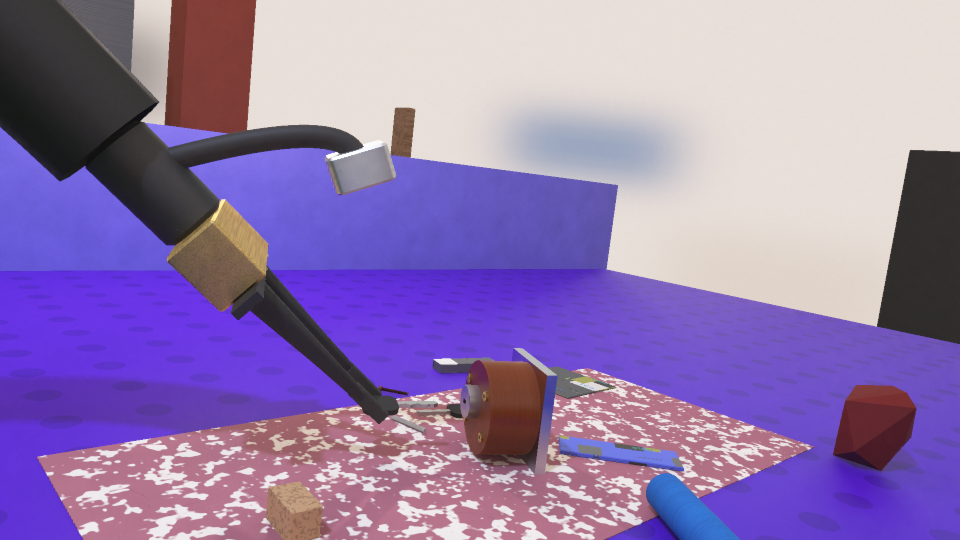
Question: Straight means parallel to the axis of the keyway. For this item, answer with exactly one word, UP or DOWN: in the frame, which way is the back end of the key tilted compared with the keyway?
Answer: DOWN
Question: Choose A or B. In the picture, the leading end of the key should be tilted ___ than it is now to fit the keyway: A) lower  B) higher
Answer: A
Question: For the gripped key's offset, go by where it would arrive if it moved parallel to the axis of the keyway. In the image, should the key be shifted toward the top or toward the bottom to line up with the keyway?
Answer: Toward the top
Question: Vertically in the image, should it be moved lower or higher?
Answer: Higher
